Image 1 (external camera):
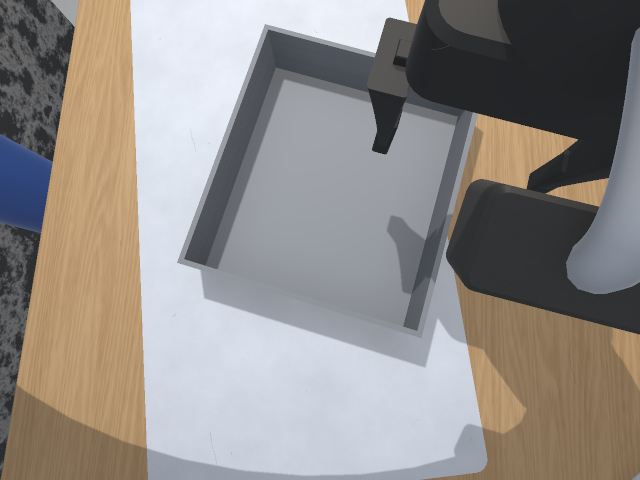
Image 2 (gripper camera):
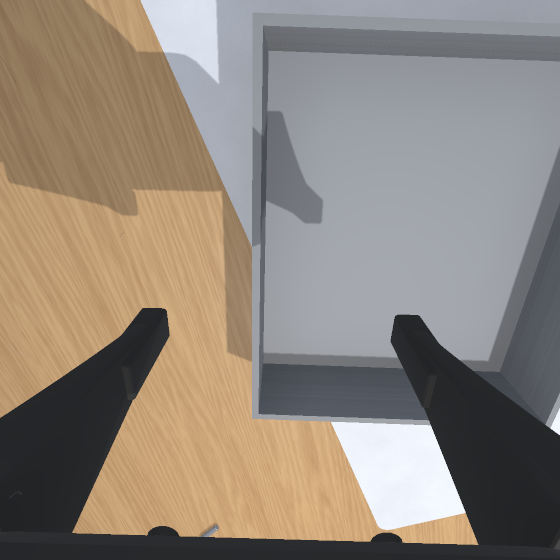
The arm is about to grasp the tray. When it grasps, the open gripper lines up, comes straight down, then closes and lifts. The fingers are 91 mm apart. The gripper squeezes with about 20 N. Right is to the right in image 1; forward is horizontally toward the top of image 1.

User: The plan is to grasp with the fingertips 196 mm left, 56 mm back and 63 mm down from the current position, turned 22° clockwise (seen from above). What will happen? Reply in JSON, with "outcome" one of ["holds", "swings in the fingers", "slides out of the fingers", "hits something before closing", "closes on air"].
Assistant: {"outcome": "slides out of the fingers"}
